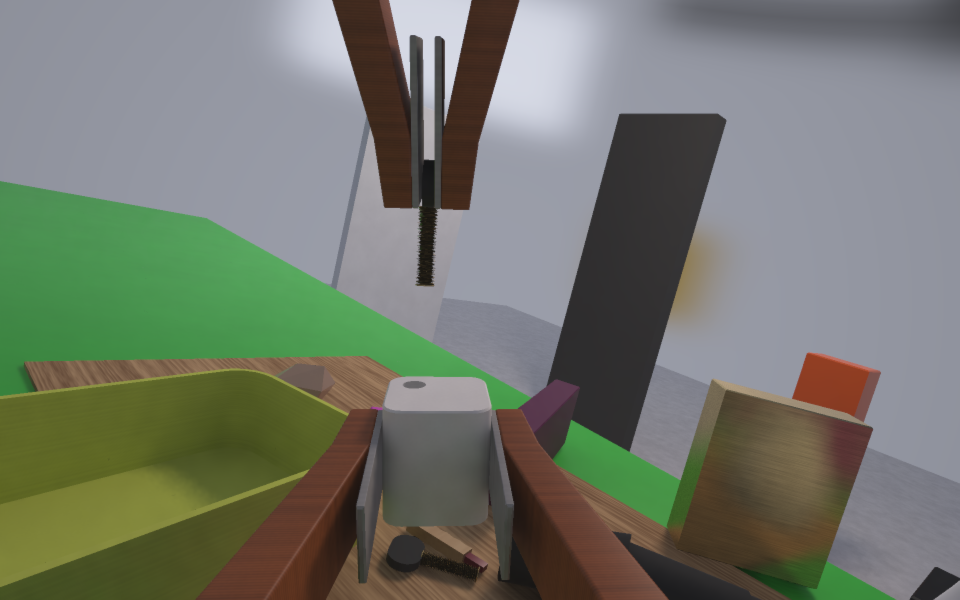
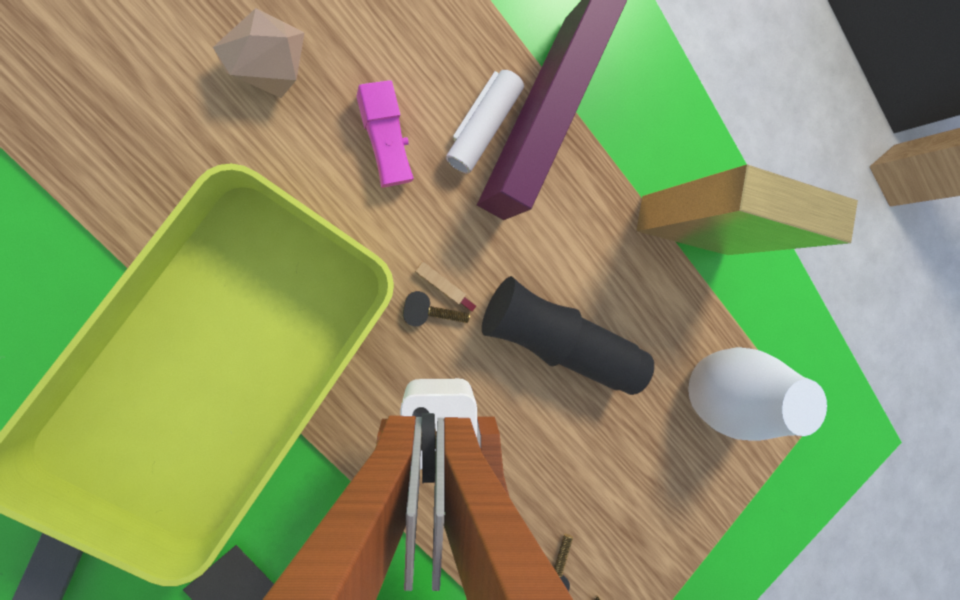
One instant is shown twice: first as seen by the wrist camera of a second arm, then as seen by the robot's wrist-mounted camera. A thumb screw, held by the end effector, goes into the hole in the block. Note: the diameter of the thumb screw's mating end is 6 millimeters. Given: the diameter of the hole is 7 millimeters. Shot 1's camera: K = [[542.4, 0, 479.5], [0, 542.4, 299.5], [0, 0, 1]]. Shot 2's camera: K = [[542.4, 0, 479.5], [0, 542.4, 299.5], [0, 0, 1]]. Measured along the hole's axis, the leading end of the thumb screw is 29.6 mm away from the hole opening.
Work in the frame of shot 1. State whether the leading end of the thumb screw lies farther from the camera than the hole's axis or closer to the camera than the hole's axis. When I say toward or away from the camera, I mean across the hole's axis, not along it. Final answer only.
farther
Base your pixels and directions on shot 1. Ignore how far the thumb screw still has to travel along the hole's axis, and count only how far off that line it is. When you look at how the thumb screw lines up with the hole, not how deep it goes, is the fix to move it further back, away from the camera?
No
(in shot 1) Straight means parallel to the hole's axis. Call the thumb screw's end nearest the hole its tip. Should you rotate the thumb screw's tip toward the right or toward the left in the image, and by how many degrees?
Toward the right, 2°
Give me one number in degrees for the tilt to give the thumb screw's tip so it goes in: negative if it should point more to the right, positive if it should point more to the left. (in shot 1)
-2°
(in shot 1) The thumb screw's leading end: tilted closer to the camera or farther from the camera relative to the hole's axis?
closer
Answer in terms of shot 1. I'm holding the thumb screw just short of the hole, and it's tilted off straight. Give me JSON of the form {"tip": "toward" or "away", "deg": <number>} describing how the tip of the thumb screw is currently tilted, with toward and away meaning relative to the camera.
{"tip": "toward", "deg": 6}
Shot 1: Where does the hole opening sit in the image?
(414, 384)
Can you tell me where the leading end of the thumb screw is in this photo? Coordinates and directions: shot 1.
(424, 285)
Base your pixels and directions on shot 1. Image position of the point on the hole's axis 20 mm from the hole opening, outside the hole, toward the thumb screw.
(414, 319)
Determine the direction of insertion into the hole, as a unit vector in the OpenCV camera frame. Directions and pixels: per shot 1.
[-0.03, 0.98, 0.17]
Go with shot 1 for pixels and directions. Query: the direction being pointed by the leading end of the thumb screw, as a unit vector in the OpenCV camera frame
[-0.05, 1.00, 0.07]
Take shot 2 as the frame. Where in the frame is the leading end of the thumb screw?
(426, 429)
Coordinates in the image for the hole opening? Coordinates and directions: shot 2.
(421, 415)
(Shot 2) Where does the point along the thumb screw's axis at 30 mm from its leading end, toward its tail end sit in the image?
(428, 447)
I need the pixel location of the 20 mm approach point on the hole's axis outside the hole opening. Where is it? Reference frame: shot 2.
(419, 429)
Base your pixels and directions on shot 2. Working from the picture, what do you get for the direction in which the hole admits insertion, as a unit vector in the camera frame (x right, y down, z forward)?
[-0.08, -0.04, 1.00]
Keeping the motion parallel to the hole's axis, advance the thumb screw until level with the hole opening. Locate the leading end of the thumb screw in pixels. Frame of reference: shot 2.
(428, 408)
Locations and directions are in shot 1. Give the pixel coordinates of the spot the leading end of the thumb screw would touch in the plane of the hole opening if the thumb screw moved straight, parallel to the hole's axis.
(423, 381)
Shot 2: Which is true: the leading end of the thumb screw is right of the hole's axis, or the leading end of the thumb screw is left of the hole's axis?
right
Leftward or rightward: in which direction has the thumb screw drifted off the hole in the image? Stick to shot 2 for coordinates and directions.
Rightward
